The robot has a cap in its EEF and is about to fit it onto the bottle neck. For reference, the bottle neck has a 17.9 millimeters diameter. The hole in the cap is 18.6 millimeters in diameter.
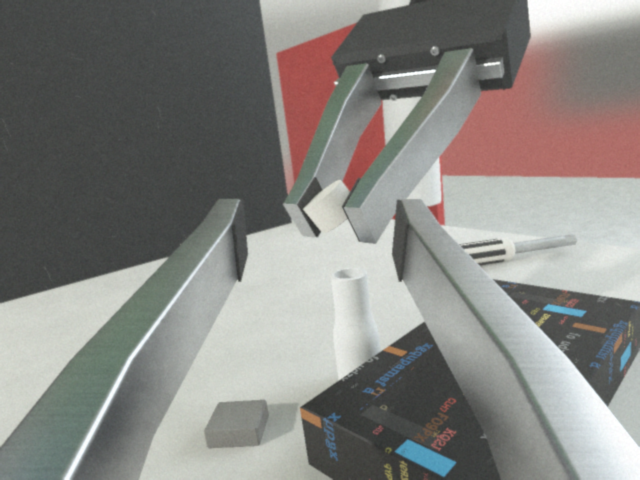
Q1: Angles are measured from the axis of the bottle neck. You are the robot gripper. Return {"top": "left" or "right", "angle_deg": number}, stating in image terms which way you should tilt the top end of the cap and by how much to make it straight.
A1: {"top": "right", "angle_deg": 31}
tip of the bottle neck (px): [348, 273]
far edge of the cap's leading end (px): [339, 213]
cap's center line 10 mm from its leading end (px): [327, 202]
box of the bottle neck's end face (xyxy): [330, 267, 366, 279]
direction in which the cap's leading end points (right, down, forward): [0.62, 0.76, 0.21]
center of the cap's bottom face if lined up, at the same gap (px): [342, 218]
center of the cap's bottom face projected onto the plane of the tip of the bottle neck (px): [347, 273]
